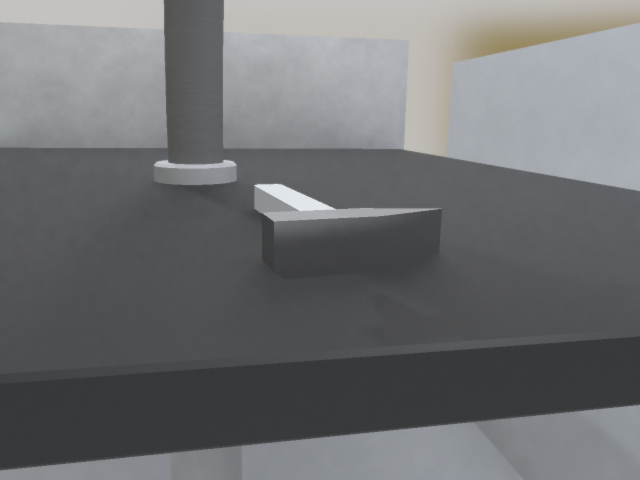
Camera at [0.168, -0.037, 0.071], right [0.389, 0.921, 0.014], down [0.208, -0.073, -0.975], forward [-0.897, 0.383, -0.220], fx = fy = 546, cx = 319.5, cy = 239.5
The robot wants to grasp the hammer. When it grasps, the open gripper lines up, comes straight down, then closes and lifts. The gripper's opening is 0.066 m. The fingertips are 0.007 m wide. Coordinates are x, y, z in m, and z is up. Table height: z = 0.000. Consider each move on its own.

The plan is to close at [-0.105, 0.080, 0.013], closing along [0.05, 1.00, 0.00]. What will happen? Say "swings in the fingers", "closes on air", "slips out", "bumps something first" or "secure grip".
secure grip

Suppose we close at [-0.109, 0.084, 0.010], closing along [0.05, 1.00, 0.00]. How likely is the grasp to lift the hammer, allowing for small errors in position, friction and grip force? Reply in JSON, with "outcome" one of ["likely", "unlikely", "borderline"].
{"outcome": "likely"}

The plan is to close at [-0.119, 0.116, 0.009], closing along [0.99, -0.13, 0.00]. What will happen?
A finger hits the hammer on the way in.

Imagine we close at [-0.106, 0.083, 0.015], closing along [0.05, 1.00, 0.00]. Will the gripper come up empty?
No

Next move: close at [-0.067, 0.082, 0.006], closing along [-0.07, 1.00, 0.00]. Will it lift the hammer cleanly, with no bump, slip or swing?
No.

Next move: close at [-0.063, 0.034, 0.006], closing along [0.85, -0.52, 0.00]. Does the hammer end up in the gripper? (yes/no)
no

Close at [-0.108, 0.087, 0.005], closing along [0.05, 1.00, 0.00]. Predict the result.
It's held firmly, and lifts cleanly.

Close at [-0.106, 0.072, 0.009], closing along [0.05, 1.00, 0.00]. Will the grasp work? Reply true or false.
true

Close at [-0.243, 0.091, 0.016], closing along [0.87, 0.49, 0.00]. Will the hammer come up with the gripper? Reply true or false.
false

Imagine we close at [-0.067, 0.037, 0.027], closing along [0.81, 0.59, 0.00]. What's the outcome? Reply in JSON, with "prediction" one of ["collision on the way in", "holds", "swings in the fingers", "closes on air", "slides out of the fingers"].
{"prediction": "closes on air"}

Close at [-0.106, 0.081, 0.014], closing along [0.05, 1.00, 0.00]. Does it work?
Yes
